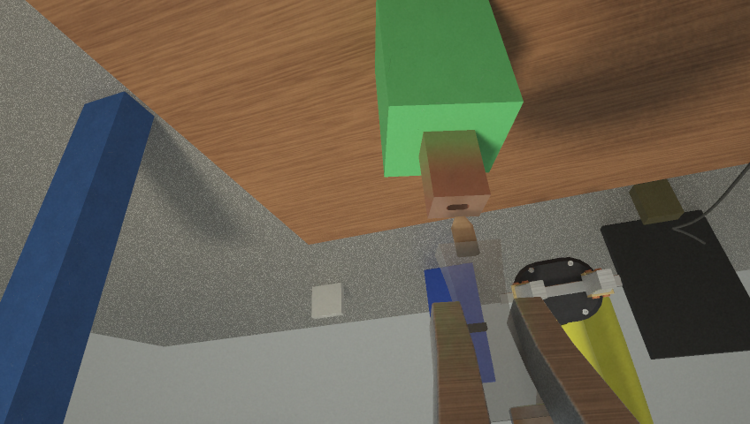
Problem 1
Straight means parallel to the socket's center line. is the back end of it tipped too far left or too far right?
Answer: right

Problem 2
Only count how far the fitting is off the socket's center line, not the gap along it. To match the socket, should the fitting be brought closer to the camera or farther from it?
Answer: Closer

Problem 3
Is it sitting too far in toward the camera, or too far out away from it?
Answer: Too far out away from it

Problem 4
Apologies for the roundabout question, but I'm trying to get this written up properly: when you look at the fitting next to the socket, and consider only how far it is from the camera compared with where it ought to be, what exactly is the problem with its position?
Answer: It's too far from the camera
